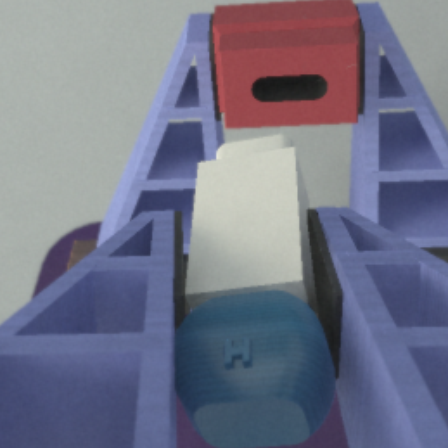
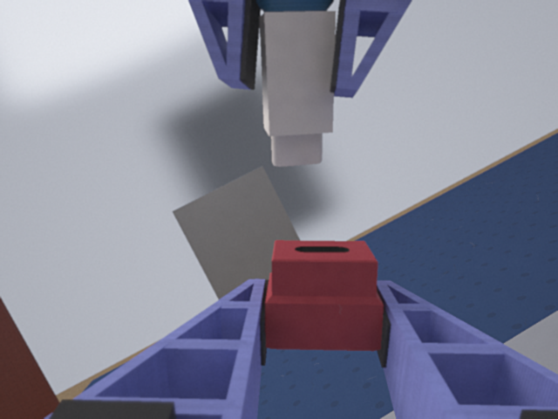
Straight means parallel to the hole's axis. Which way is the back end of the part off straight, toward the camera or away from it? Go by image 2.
Toward the camera, by 10.4°.
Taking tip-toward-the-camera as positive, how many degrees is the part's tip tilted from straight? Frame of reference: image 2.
-10.4 degrees
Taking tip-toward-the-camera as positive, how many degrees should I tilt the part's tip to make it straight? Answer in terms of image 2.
10.4 degrees
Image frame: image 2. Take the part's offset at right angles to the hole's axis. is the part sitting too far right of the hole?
no
